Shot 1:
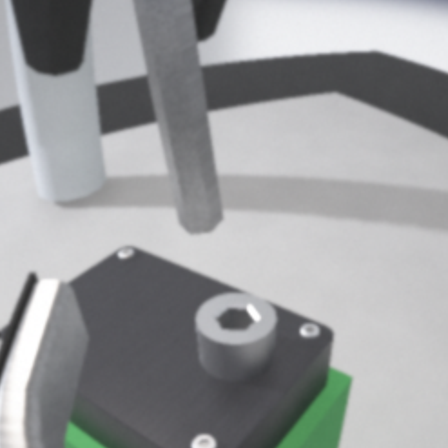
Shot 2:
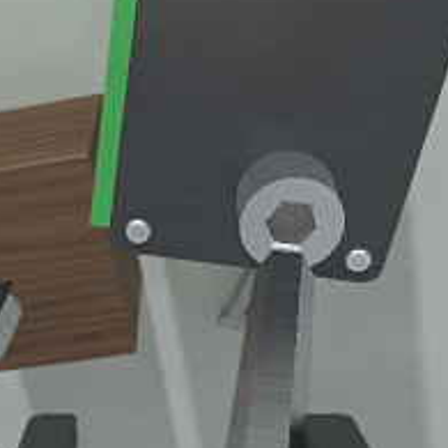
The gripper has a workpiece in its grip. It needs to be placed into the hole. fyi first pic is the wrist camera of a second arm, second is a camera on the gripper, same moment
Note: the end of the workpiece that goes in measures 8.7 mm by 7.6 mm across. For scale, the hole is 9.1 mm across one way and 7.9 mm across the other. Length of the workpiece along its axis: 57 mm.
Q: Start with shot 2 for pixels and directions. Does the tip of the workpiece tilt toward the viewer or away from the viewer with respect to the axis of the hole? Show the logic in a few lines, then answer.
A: Tip at (284, 272)
30 mm back along its center line: (272, 394)
If it were straight, that would be at (309, 401)
The difference has a component of 11.9 px toward the viewer
At about 6.64 px/mm, that's 11.9 / 6.64 = 1.8 mm
Its tail end leans asin(1.8 / 30) = 3° that way, so its tip points away from the viewer
Answer: away

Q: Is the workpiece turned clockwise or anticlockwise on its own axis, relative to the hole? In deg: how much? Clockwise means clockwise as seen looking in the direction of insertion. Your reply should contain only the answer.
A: 7 degrees anticlockwise

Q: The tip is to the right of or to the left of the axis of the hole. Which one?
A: left

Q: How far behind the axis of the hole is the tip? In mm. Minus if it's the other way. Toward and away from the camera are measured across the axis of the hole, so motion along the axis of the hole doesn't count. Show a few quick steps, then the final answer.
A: Shot 2: tip at (284, 272), hole at (291, 225)
Shot 1: tip at (201, 223), hole at (236, 316)
Let g be the gap along the axis, d the offset away from shot 2's camera, and s the offset to the right in shot 2
s ≈ -2.6 mm
In shot 2 it looks 6.5 mm out along the axis: 0.47 g + 0.88 d + 0.02 s = 6.5
In shot 1 it looks 18.3 mm out along the axis: 0.77 g - 0.16 d + 0.61 s = 18.3
Solving: g = 24.6 mm, d = -5.7 mm
Answer: -5.7

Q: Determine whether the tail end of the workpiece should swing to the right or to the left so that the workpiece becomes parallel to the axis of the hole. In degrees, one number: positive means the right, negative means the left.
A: 8

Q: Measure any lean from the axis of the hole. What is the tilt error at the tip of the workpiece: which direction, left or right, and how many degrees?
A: Right, 8°
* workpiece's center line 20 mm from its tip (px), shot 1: (184, 131)
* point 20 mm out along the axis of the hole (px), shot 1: (234, 239)
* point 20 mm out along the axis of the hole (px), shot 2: (305, 285)
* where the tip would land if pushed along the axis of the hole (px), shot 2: (270, 199)
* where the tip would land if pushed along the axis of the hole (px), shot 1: (208, 320)

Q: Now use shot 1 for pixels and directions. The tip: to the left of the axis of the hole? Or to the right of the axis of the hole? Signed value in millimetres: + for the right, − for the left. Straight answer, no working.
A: -6.2

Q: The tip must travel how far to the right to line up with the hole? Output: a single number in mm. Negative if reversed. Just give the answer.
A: 6.2
